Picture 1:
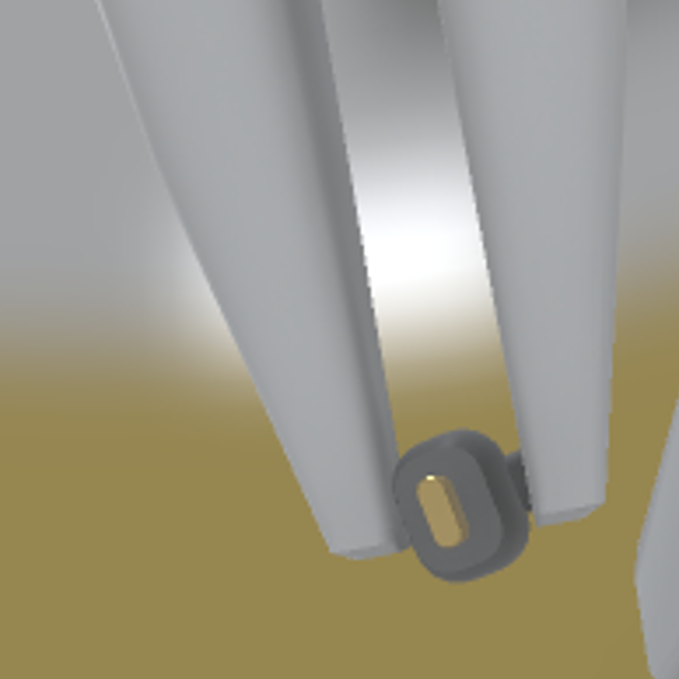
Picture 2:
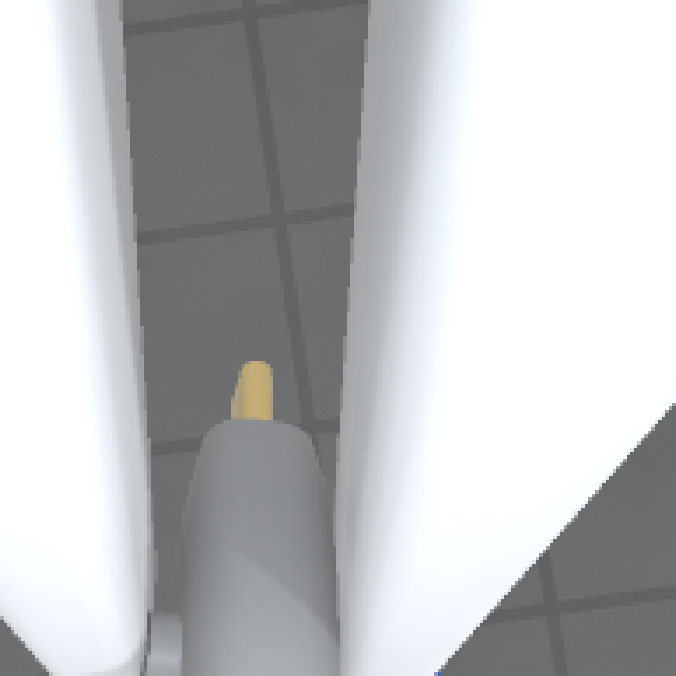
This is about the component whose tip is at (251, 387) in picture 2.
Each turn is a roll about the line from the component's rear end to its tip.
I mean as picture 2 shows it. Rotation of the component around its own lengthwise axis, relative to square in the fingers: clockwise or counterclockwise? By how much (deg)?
clockwise, 11 degrees
